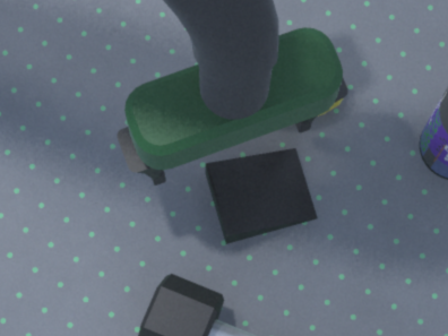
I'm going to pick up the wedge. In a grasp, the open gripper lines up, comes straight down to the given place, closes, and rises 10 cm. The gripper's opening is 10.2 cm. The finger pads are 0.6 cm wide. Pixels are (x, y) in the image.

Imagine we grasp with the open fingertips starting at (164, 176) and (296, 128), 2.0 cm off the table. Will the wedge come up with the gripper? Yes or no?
No
